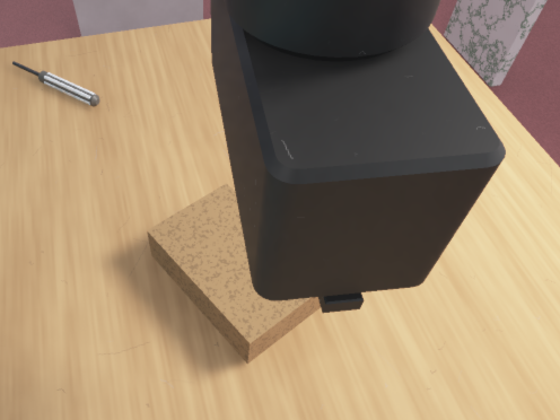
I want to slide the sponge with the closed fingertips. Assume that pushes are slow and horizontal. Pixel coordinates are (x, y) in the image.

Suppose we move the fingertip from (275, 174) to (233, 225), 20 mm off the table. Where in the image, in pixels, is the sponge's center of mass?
(236, 267)

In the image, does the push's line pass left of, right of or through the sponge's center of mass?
Left of it

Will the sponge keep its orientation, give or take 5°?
No
